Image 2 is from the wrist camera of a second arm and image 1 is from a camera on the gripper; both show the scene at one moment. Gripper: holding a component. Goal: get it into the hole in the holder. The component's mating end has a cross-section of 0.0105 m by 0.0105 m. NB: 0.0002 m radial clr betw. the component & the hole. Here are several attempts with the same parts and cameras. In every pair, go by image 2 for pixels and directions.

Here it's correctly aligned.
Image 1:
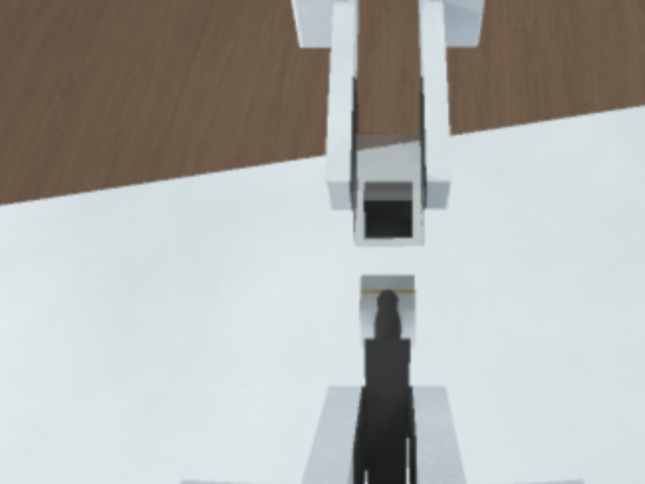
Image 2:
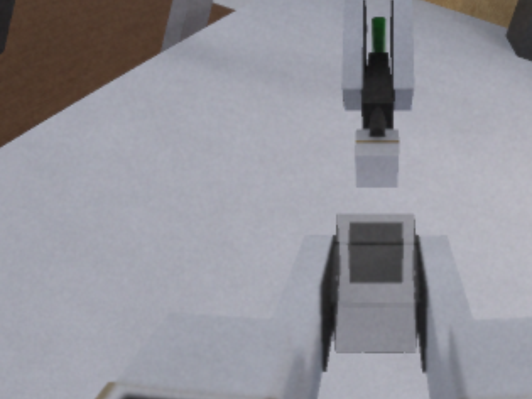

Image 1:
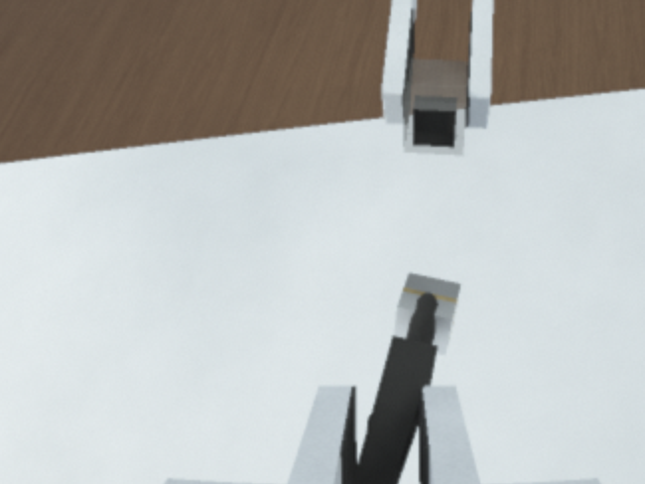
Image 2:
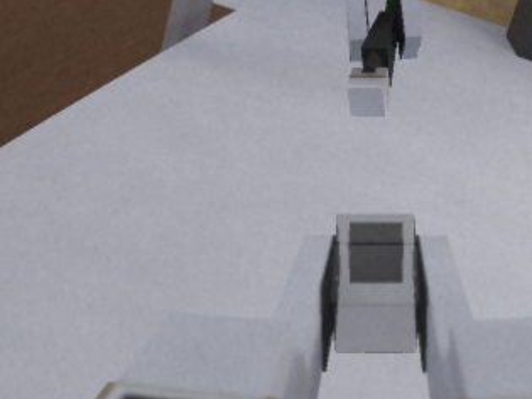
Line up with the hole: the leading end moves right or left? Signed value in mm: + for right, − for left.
3.3
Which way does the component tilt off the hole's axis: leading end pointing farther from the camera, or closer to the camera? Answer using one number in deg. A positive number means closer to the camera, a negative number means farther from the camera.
0
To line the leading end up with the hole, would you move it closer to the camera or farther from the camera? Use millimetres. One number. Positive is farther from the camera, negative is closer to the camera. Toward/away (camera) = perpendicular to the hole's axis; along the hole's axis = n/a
-2.9
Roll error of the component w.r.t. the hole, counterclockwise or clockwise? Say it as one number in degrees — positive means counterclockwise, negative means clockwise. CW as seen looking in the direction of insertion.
-5
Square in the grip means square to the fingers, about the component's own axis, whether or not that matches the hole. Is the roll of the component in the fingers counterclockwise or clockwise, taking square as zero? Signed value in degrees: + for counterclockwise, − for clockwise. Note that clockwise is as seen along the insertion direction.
-5
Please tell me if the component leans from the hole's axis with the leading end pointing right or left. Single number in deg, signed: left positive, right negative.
8
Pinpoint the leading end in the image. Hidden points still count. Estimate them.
[366, 101]
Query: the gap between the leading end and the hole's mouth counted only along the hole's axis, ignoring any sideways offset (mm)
57.8 mm

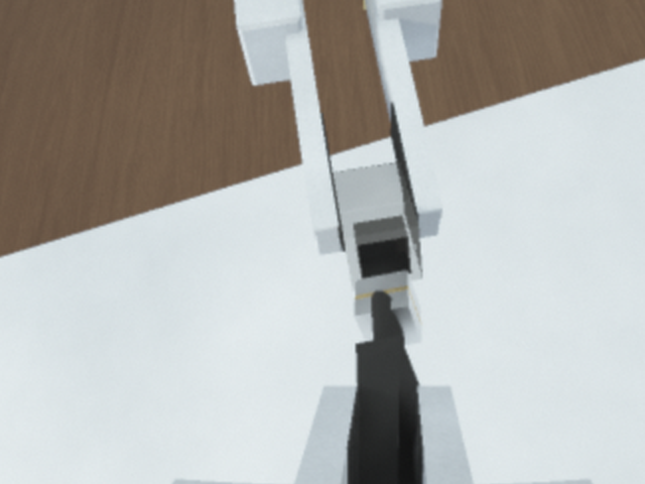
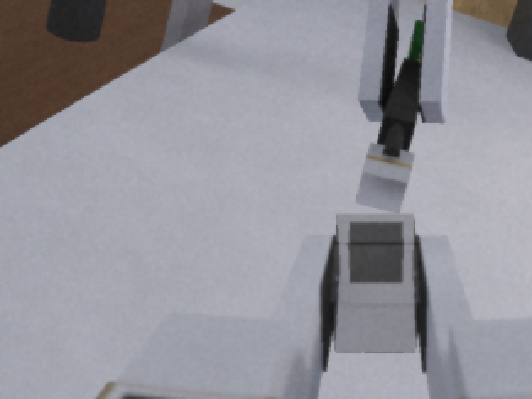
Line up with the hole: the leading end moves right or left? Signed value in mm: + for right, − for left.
-1.0
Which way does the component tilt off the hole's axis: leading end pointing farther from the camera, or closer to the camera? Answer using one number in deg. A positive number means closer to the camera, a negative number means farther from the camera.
-2
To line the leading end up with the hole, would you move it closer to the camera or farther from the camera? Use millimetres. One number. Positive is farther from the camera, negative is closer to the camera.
2.6
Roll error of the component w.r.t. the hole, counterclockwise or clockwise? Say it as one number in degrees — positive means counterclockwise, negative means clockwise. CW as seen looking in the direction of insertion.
11
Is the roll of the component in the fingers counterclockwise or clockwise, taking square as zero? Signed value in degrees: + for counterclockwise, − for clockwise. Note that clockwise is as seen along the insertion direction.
15
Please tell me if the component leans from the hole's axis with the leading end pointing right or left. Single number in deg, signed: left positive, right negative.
9
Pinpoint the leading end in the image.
[381, 193]
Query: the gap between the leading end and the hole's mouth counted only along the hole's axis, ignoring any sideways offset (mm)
12.4 mm

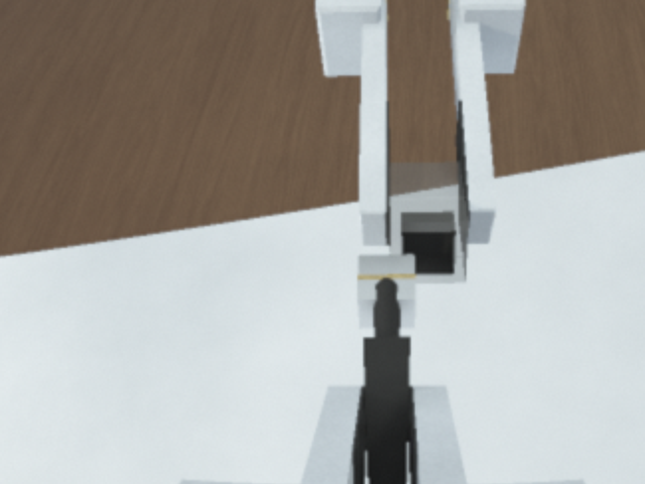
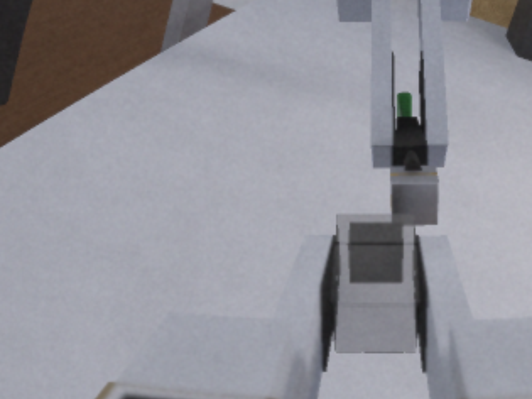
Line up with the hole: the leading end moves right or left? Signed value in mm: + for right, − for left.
-8.4
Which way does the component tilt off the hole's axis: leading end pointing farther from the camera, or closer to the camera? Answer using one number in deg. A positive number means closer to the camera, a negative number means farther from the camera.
18
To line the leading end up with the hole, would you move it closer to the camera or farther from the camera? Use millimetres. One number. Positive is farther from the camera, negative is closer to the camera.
2.5
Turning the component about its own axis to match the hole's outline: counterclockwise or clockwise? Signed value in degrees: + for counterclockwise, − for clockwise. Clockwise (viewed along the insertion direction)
1
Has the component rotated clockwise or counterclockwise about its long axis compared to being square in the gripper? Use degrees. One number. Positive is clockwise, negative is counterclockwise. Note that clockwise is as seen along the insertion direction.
0
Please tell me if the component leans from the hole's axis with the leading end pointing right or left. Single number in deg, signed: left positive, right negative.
-1
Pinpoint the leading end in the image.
[414, 205]
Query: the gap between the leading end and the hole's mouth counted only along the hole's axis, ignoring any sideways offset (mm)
8.4 mm

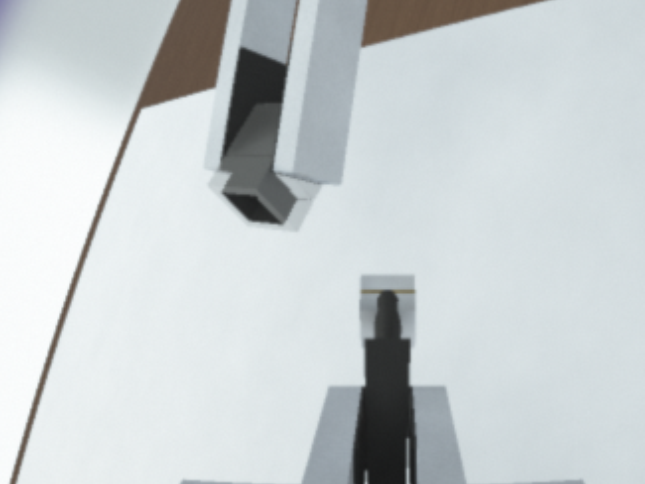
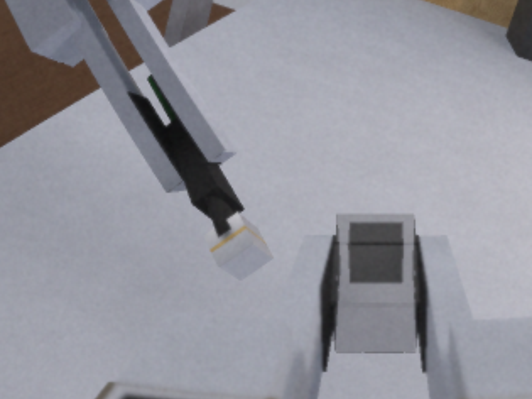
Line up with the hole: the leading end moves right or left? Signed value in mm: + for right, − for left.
28.1
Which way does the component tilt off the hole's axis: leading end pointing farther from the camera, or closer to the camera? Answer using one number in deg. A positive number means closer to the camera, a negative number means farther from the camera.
-7
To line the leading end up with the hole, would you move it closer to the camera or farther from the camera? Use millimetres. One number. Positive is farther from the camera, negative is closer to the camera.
-20.4
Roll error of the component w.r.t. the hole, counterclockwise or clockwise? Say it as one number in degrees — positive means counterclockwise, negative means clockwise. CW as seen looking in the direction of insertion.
-25
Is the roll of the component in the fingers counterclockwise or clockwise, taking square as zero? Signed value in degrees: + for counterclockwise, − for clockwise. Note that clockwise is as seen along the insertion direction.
0
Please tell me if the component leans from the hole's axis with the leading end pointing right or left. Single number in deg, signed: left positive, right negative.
-31
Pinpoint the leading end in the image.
[246, 263]
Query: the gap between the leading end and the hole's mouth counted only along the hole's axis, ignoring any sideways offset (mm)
7.1 mm

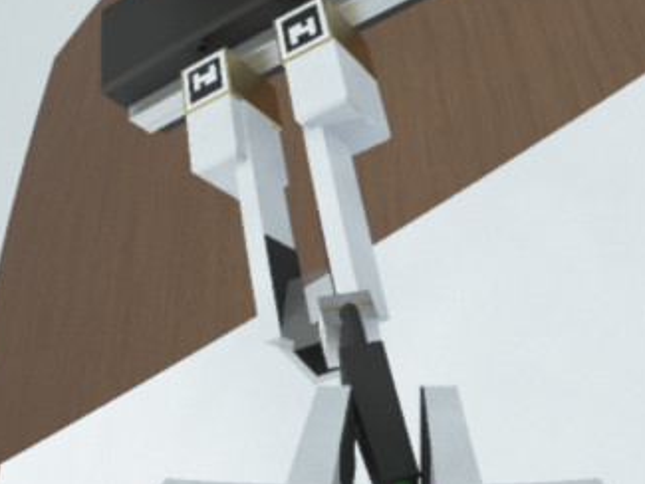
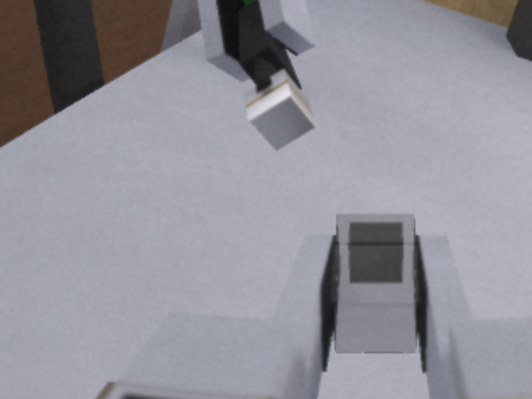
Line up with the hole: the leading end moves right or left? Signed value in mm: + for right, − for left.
21.8
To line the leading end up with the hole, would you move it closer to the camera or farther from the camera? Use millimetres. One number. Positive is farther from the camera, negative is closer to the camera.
19.1
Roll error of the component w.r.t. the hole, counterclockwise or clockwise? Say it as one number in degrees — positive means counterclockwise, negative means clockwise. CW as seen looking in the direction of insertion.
-28
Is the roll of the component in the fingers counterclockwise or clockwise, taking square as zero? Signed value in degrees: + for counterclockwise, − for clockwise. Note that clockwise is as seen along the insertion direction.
1
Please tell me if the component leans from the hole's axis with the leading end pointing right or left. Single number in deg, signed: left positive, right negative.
-16
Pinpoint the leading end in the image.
[283, 124]
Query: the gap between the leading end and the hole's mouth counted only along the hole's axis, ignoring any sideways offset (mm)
12.1 mm
